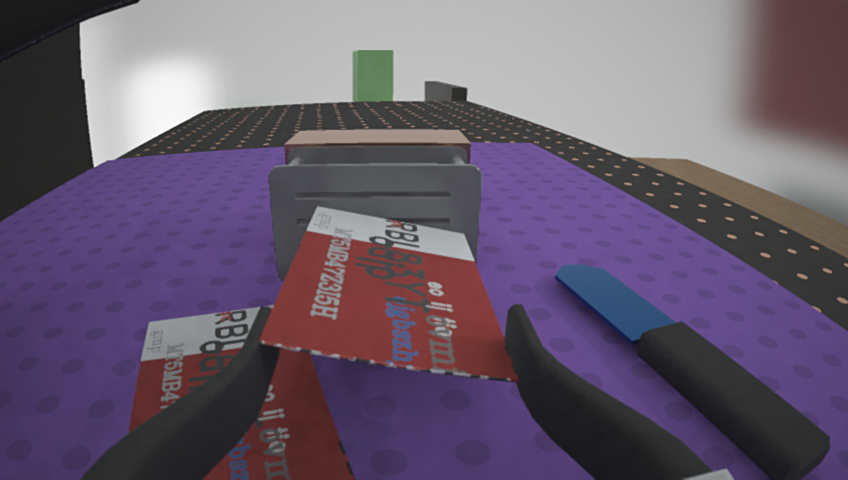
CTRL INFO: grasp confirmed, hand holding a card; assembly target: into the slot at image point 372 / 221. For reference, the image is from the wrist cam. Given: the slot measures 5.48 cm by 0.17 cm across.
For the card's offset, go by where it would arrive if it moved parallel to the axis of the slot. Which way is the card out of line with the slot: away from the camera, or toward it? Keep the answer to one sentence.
It is out of line toward the camera.

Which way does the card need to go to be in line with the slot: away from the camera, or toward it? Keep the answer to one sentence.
It needs to go away from the camera.

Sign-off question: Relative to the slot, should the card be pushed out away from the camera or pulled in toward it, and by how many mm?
Out away from the camera, 0.8 mm

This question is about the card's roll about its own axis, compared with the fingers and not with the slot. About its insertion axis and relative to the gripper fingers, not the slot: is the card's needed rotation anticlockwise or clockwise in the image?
anticlockwise

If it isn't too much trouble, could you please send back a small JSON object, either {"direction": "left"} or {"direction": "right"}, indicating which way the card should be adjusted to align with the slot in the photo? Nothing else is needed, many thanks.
{"direction": "left"}

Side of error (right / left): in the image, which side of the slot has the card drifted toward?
Right

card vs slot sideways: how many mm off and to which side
6.6 mm, right

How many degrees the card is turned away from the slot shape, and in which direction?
12° clockwise

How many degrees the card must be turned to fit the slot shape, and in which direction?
12° counterclockwise
